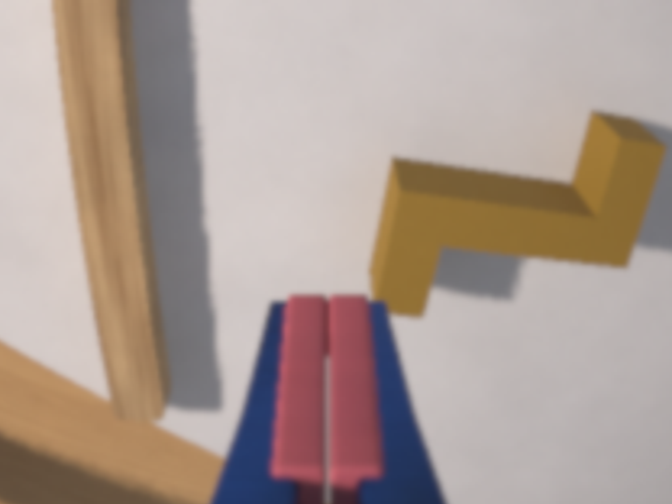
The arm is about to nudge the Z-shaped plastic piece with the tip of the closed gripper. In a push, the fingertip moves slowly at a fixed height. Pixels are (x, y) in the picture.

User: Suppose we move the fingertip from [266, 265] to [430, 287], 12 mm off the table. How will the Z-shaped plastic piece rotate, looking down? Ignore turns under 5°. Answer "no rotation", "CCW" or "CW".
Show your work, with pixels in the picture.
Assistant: In the picture, it goes mostly right.
The center of mass is at [510, 213].
The push's line passes below the center of mass.
Pushing right, below the center of mass, turns it counterclockwise.
Answer: CCW
